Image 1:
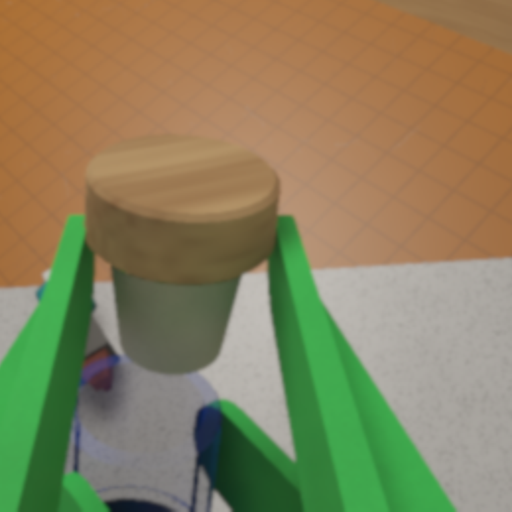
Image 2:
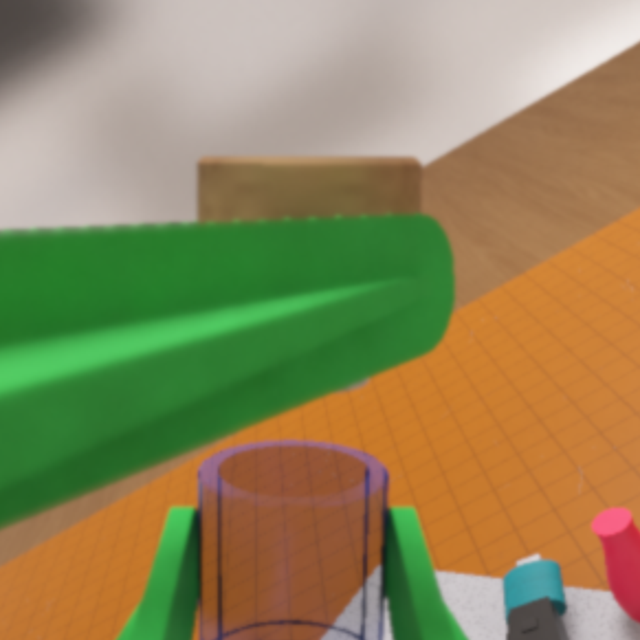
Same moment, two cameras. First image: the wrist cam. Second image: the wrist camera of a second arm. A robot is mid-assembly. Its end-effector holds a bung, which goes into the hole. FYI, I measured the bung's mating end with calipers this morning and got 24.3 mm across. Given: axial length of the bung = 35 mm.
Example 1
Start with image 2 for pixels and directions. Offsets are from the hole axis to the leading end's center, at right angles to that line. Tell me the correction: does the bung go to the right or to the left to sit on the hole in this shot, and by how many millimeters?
To the left, 2.1 millimeters

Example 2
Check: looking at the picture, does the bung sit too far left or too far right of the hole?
Too far right

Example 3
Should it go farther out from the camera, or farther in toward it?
Farther out from the camera, 4.9 mm.

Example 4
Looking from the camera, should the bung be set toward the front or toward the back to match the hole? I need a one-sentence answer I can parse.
It should be set toward the back.

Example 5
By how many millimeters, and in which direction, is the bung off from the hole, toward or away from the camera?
4.9 mm toward the camera
